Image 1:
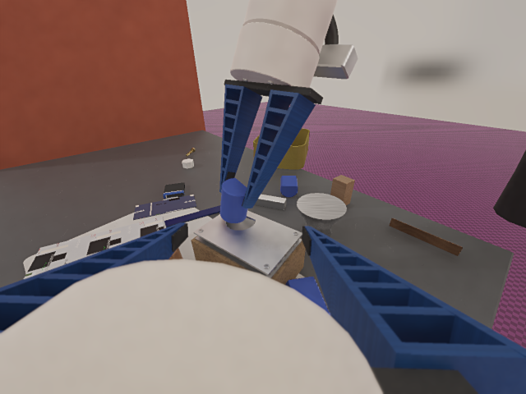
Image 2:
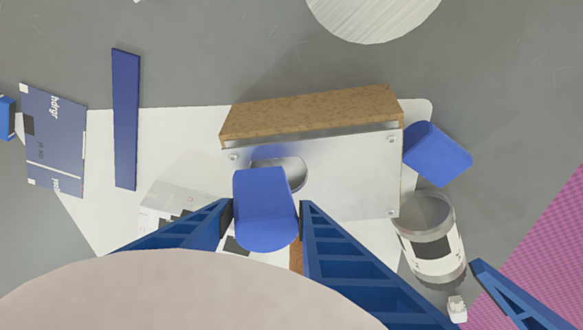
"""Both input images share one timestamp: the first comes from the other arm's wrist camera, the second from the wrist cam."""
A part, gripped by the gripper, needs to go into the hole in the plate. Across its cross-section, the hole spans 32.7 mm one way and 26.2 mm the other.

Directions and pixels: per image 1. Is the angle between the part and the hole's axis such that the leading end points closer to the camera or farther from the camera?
Farther

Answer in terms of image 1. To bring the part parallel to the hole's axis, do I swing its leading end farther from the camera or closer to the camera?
Closer

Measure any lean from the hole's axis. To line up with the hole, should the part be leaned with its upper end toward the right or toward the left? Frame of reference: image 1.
Its upper end should be leaned toward the left.

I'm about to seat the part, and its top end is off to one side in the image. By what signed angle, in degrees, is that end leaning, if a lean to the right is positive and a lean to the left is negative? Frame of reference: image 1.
10°

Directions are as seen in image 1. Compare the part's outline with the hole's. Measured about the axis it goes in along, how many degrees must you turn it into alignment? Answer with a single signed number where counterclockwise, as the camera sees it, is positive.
+11 degrees

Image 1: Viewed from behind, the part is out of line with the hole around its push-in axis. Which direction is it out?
Clockwise

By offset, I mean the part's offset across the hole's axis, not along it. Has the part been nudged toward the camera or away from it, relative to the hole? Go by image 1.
Away from it
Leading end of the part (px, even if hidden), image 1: (233, 214)
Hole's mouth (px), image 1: (240, 220)
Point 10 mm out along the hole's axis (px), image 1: (239, 213)
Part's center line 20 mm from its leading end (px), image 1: (235, 201)
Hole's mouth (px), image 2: (278, 173)
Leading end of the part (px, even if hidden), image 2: (259, 179)
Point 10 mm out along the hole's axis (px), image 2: (276, 184)
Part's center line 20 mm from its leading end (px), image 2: (263, 202)
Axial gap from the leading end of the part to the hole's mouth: 0.0040 m
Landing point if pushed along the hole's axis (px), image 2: (260, 174)
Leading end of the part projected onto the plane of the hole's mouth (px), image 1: (233, 217)
